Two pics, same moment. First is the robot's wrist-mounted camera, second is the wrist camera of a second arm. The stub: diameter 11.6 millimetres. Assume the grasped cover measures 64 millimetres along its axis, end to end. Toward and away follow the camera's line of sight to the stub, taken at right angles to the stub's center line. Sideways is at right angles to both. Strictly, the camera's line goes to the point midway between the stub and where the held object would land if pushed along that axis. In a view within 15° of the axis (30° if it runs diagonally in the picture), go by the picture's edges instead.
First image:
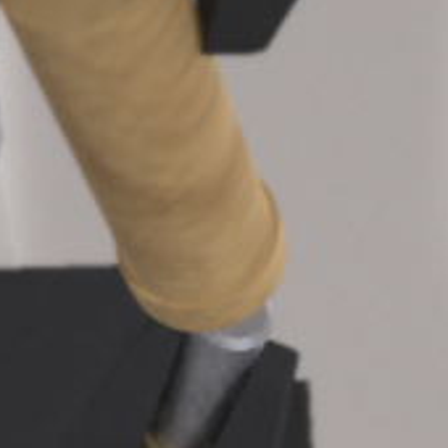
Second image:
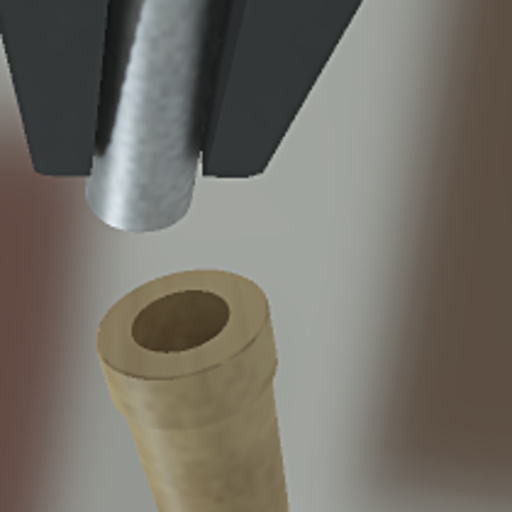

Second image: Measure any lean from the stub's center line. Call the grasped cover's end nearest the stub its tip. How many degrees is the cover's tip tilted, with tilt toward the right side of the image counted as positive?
-19°
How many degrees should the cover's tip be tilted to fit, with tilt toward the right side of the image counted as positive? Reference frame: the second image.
19°
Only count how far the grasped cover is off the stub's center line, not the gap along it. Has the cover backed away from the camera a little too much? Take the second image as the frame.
No
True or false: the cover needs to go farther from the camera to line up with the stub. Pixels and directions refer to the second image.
True
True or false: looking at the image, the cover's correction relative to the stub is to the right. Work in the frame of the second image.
False
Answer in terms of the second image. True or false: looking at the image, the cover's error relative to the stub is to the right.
True
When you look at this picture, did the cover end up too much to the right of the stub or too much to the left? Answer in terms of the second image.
right
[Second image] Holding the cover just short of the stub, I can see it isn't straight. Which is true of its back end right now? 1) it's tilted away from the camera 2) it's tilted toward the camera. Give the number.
2
